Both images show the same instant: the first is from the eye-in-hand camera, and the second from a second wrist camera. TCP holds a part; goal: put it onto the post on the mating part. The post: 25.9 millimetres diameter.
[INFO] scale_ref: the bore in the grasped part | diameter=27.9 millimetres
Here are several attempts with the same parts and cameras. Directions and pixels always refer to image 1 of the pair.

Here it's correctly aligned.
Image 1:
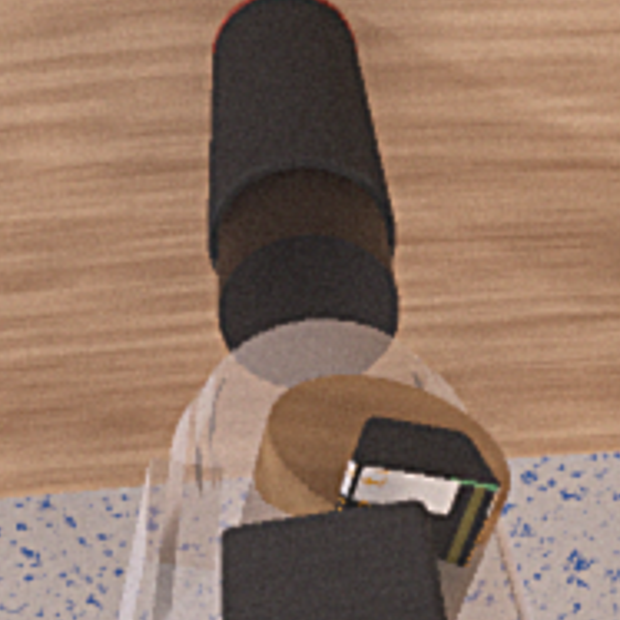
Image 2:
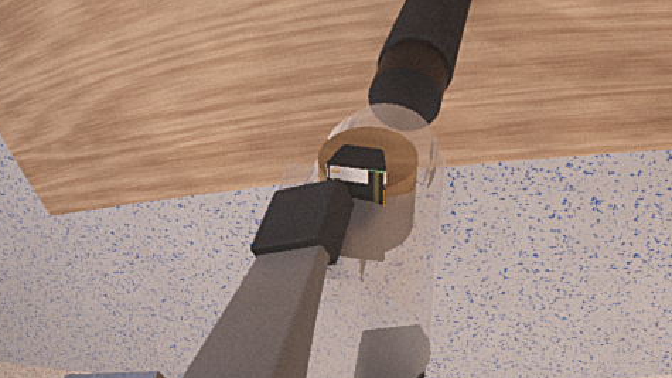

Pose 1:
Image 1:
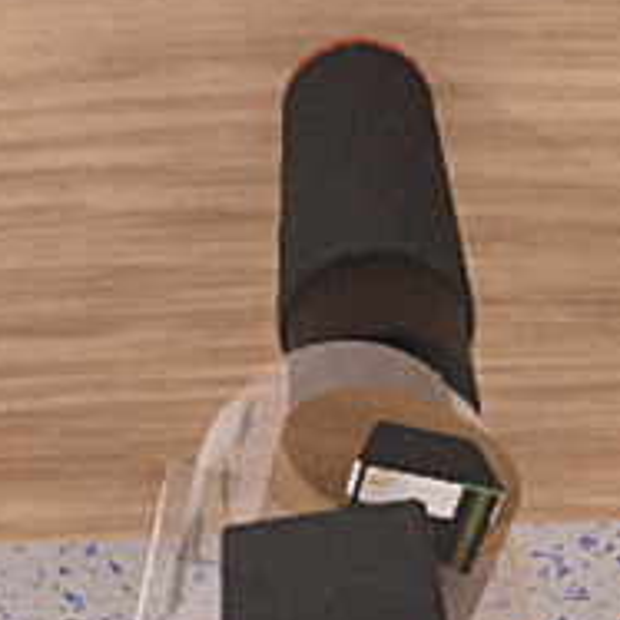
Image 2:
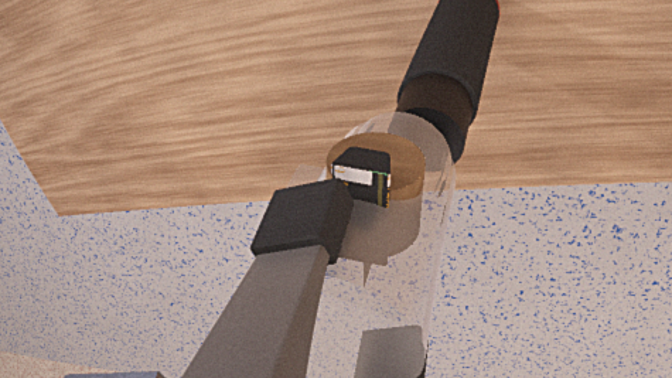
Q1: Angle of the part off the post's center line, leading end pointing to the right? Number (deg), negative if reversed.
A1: 1

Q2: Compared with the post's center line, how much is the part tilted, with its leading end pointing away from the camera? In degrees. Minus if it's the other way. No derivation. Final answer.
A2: 3

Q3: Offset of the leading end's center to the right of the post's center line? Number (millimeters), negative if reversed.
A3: -5
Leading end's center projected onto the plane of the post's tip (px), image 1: (344, 403)
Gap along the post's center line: 10 mm

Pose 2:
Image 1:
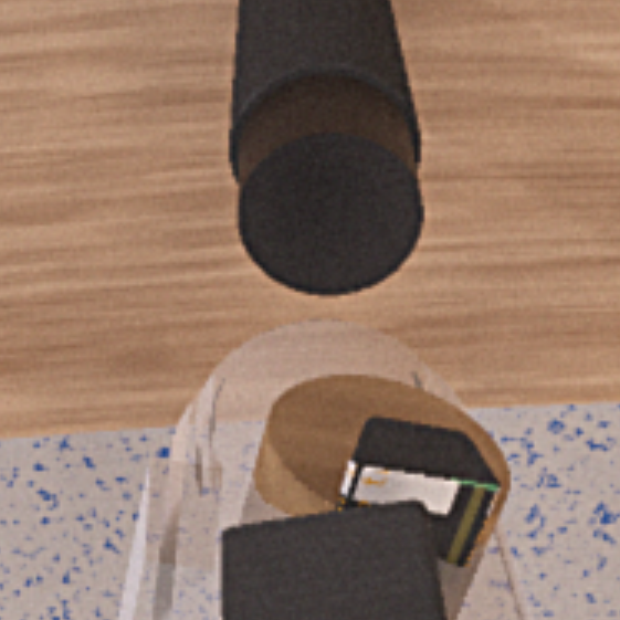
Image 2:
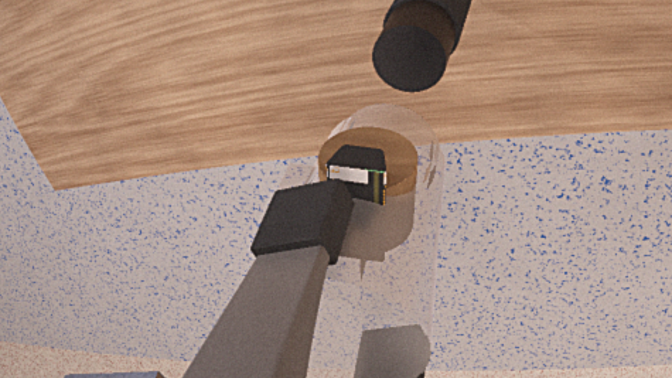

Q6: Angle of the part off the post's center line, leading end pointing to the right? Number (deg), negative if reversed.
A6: -1

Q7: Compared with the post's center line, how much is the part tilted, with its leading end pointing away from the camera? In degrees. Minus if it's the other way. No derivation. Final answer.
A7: 0

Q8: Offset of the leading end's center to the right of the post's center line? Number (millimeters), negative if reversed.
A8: -3
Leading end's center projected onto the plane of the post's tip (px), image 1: (313, 299)
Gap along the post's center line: 30 mm

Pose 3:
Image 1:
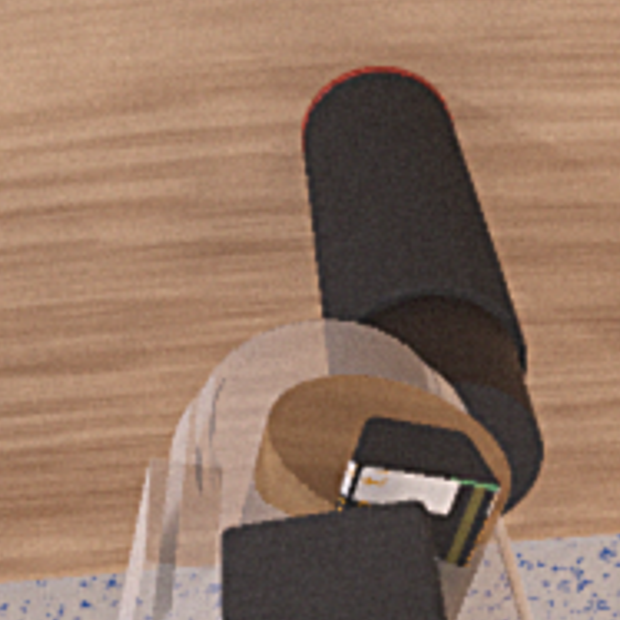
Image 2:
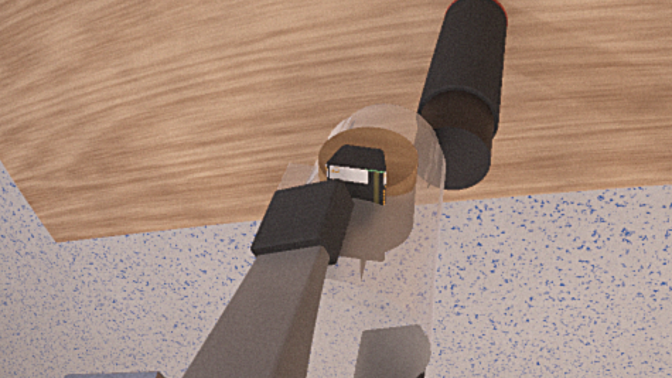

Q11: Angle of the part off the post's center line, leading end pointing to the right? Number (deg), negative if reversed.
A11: 0

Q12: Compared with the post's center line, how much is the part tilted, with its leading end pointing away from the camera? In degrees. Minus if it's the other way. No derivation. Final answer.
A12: 1

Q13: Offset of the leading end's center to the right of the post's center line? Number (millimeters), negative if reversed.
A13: -16
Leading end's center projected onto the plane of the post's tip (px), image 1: (317, 404)
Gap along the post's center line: 4 mm
